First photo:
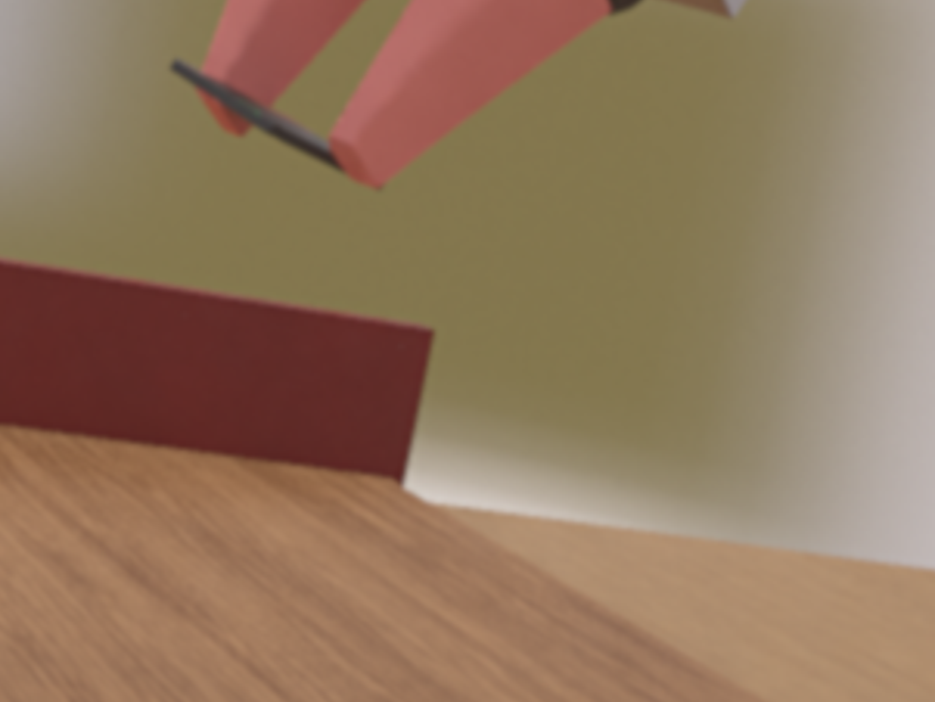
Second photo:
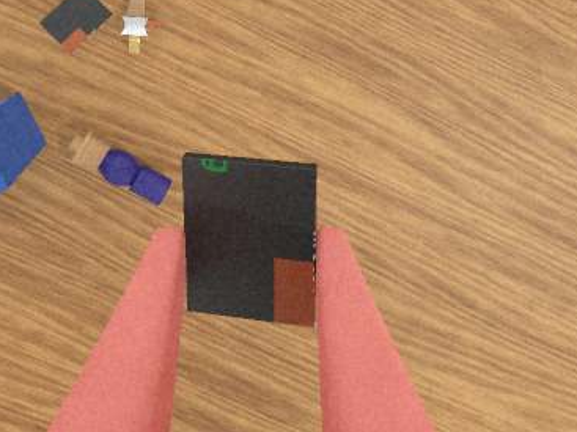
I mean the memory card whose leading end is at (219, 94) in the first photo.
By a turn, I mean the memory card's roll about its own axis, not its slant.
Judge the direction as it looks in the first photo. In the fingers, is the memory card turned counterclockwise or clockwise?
Clockwise

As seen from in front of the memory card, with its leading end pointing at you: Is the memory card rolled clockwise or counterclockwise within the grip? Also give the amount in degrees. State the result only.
Clockwise, 10°
